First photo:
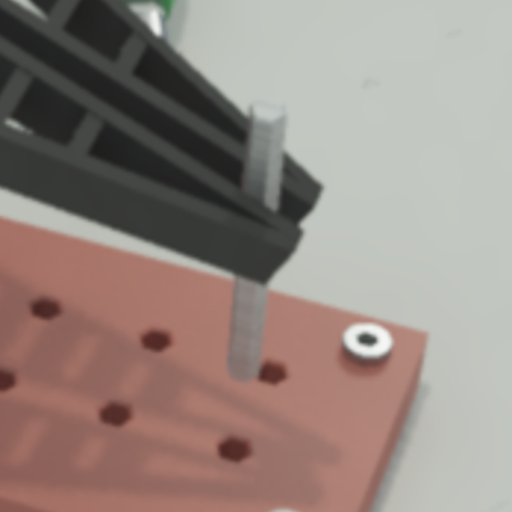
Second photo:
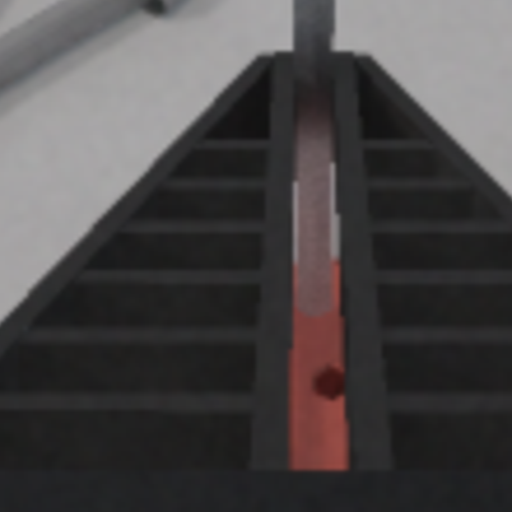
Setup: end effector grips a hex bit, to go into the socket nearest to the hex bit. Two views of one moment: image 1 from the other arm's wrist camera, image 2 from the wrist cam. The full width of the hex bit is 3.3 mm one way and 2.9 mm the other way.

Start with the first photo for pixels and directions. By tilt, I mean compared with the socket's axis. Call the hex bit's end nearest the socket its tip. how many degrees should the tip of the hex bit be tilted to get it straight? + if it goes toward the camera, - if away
+9°
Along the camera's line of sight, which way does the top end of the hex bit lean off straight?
Toward the camera
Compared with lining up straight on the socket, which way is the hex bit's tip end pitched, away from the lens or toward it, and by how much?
Away from the lens, 9°
